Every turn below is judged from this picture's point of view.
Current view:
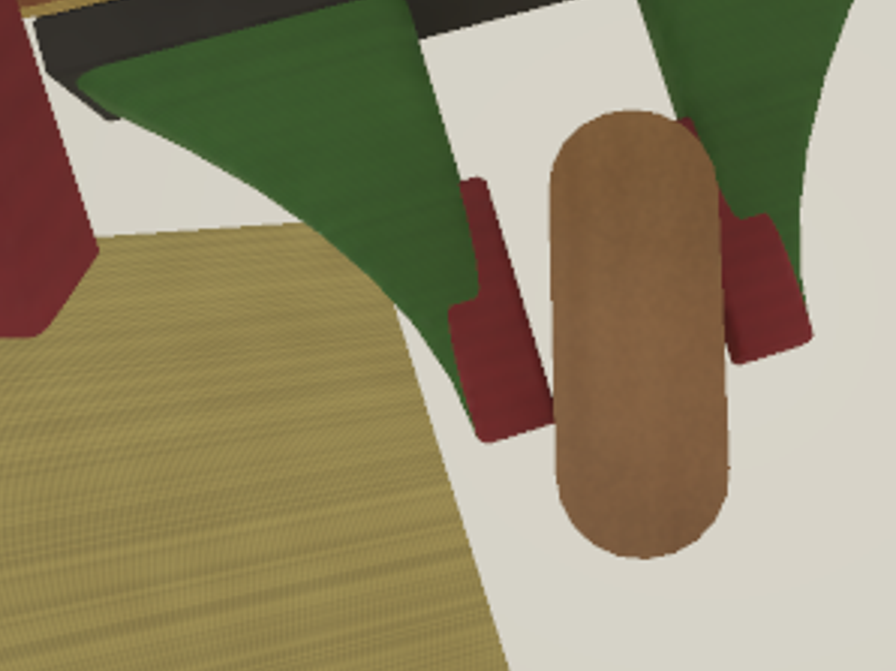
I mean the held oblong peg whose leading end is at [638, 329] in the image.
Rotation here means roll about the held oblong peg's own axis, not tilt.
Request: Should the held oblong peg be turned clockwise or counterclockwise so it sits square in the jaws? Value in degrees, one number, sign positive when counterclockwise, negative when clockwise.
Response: 15
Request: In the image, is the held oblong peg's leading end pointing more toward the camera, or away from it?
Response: toward
